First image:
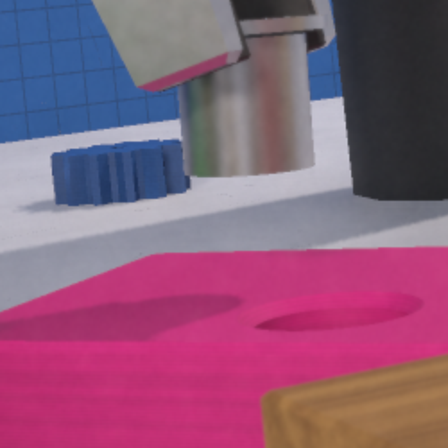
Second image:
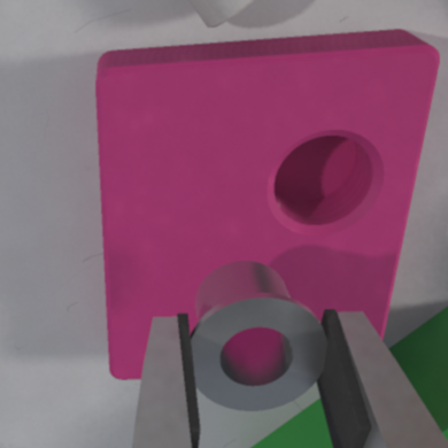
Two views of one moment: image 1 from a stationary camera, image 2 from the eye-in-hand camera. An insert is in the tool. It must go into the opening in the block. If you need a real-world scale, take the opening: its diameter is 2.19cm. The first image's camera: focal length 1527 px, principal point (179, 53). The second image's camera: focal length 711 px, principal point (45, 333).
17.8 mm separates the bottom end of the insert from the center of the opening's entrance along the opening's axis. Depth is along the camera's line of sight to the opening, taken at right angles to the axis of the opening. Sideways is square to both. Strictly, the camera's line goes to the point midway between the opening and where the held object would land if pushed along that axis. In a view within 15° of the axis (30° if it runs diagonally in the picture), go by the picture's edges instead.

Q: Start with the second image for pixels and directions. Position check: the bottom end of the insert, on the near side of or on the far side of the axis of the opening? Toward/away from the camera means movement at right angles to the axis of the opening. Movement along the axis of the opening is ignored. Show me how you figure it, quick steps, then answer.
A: The second image: leading end at (240, 300), opening at (324, 185)
The first image: leading end at (249, 169), opening at (330, 310)
Let g be the gap along the axis, d the offset away from the second image's camera, and s the offset to the right in the second image
s ≈ -26.4 mm
In the second image it looks 12.2 mm out along the axis: 0.45 g + 0.88 d + 0.15 s = 12.2
In the first image it looks 22.5 mm out along the axis: 0.98 g - 0.01 d - 0.19 s = 22.5
Solving: g = 17.9 mm, d = 9.2 mm
=> Far side

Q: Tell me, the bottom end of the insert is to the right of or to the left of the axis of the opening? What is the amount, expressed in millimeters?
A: Left, 26.4 mm

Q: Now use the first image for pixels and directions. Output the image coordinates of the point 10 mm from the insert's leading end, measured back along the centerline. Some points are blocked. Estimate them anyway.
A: (244, 104)

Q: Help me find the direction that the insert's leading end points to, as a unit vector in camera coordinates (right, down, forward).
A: [0.08, 1.00, 0.02]

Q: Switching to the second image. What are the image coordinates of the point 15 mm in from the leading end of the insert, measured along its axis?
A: (250, 336)

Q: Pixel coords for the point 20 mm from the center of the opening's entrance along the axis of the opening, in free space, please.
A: (348, 221)

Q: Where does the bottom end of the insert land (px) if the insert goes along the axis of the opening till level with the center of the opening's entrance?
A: (230, 263)

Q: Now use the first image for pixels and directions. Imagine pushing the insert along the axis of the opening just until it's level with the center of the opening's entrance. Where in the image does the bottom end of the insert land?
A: (261, 283)
